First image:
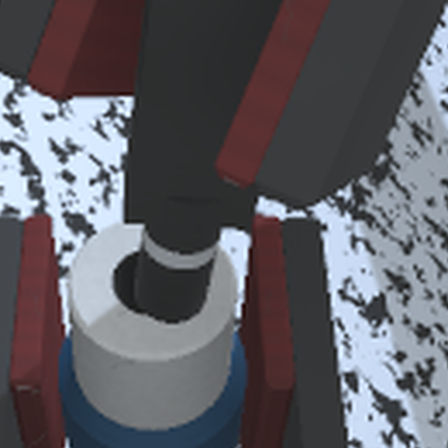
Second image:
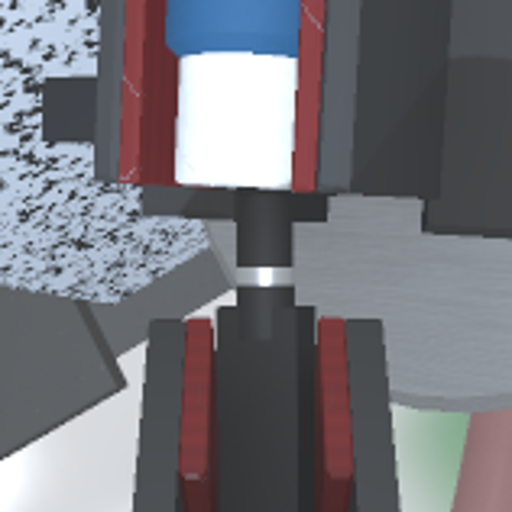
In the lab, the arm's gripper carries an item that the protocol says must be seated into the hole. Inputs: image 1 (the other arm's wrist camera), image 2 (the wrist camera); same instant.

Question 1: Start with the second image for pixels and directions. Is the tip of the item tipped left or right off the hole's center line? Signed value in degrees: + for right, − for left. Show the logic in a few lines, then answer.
Tip at (264, 196)
20 mm back along its center line: (265, 410)
If it were straight, that would be at (252, 406)
The difference has a component of 12.6 px right
At about 10.66 px/mm, that's 12.6 / 10.66 = 1.2 mm
Its rear end leans asin(1.2 / 20) = 3° that way, so its tip points left
Final answer: -3
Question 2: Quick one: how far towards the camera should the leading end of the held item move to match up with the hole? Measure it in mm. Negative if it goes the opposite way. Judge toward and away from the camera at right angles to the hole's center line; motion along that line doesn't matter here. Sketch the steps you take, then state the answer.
The second image: tip at (264, 196), hole at (244, 187)
The first image: tip at (169, 294), hole at (152, 281)
Let g be the gap along the axis, d the offset away from the second image's camera, and s the offset to the right in the second image
s ≈ 2.0 mm
In the second image it looks 0.8 mm out along the axis: 1.0 g + 0.02 d = 0.8
In the first image it looks -1.0 mm out along the axis: 0.55 g - 0.72 d - 0.41 s = -1.0
Solving: g = 0.8 mm, d = 0.8 mm
Final answer: 0.8
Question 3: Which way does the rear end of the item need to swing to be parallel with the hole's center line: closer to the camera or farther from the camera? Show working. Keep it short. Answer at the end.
Tip at (264, 196)
20 mm back along its center line: (265, 410)
If it were straight, that would be at (252, 406)
The difference has a component of 3.9 px closer to the camera
At about 2.15 px/mm, that's 3.9 / 2.15 = 1.8 mm
Its rear end leans asin(1.8 / 20) = 5° that way, so its tip points farther from the camera
Final answer: Farther
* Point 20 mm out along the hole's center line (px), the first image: (152, 99)
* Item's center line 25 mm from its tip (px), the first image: (217, 37)
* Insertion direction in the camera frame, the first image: [0.00, 0.66, 0.75]
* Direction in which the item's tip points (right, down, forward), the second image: [0.00, -1.00, 0.03]
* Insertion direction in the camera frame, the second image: [0.06, -1.00, -0.06]
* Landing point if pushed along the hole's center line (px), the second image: (265, 188)
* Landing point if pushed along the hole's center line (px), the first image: (169, 300)
